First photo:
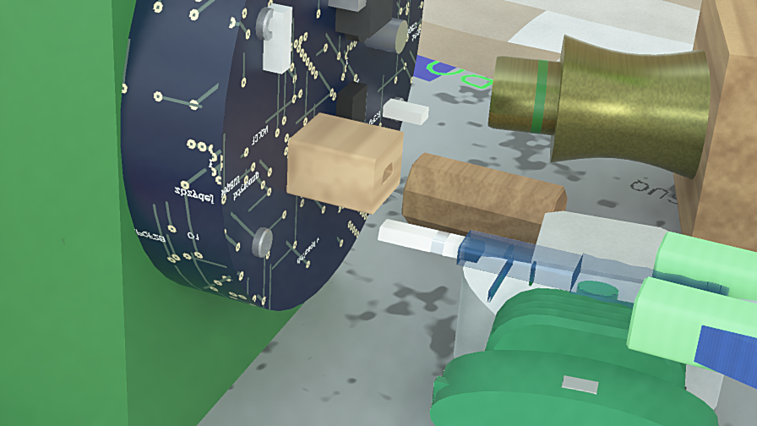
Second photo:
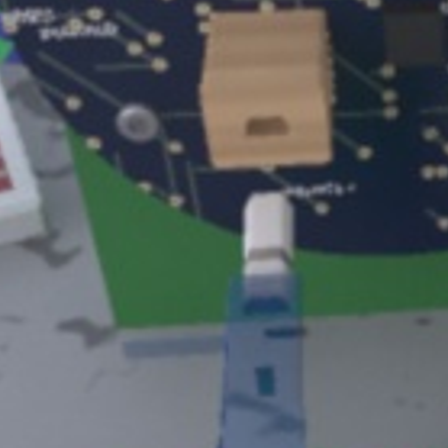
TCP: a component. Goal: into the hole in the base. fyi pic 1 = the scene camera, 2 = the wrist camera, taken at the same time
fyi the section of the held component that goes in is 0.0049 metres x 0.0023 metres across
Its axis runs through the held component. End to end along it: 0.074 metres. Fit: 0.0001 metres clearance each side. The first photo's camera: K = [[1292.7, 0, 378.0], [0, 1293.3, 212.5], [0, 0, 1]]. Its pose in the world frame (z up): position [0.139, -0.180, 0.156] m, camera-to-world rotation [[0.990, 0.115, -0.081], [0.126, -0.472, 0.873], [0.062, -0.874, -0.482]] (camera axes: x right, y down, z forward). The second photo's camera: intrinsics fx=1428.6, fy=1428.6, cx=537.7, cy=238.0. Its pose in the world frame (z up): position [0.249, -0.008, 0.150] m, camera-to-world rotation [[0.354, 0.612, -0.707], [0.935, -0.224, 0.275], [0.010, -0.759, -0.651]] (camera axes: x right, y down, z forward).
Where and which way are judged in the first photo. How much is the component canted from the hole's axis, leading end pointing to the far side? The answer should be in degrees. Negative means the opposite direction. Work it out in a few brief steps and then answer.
If it were straight, the component would be seen about 73° from end-on
It's seen about 74° from end-on
Its rear end leans 74 - 73 = 1° to the far side, so its leading end points to the near side
So: -1
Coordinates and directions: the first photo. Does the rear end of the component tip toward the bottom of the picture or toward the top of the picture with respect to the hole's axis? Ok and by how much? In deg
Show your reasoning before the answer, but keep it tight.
Leading end at (383, 228)
30 mm back along its center line: (556, 268)
If it were straight, that would be at (555, 272)
The difference has a component of 4.1 px toward the top of the picture
At about 6.21 px/mm, that's 4.1 / 6.21 = 0.7 mm
Its rear end leans asin(0.7 / 30) = 1° that way, so its leading end points toward the bottom of the picture
So: up, 1°
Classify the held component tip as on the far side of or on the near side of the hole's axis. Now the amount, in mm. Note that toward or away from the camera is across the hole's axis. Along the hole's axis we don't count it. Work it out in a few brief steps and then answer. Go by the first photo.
The first photo: leading end at (383, 228), hole at (387, 172)
The second photo: leading end at (268, 201), hole at (266, 127)
Let g be the gap along the axis, d the offset away from the first photo's camera, and s the offset downward in the first photo
s ≈ 9.2 mm
In the first photo it looks 1.4 mm out along the axis: 0.95 g + 0.3 d - 0.01 s = 1.4
In the second photo it looks 0.8 mm across the axis (right is positive): 0.94 d - 0.34 s = 0.8
Solving: g = 0.3 mm, d = 4.2 mm
So: far side, 4.2 mm
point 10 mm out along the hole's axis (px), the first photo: (444, 186)
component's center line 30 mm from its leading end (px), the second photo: (263, 395)
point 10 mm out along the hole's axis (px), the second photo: (262, 185)
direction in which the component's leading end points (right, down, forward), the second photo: [-0.13, -0.64, 0.76]
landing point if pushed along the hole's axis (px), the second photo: (268, 200)
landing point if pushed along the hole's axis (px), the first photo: (381, 228)
